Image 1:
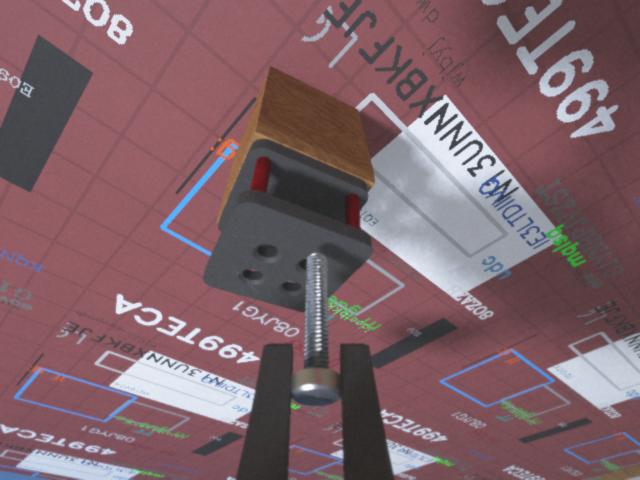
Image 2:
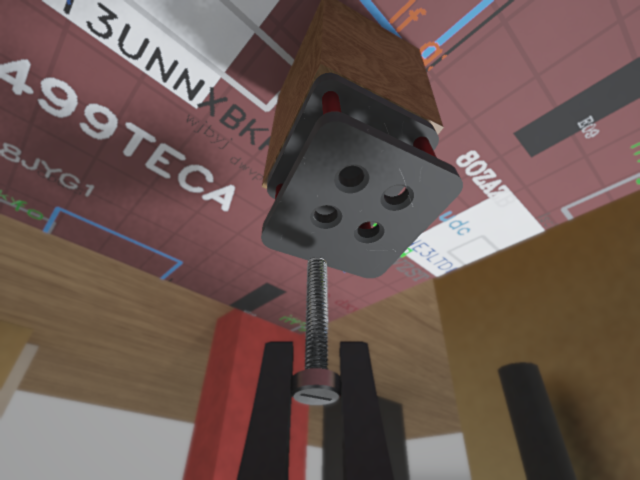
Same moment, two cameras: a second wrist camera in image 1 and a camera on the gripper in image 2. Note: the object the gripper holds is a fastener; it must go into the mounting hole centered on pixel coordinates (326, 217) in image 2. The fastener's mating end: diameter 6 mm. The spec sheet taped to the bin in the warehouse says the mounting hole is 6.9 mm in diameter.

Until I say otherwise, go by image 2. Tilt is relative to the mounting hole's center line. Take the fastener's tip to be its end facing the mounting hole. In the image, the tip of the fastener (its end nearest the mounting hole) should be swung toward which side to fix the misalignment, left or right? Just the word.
left

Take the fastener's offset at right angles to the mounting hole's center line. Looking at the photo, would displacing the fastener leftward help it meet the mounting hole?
No

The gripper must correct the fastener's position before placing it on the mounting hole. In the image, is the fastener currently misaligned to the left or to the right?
To the left

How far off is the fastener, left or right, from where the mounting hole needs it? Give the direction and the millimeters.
3 mm left

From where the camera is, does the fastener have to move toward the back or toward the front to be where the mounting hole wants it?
front

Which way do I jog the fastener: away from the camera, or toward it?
toward

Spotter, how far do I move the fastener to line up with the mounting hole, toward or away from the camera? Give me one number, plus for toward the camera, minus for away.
+12 mm

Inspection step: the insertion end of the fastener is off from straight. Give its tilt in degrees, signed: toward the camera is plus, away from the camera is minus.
2°

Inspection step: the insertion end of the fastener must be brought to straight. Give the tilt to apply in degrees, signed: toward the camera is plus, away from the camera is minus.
-2°
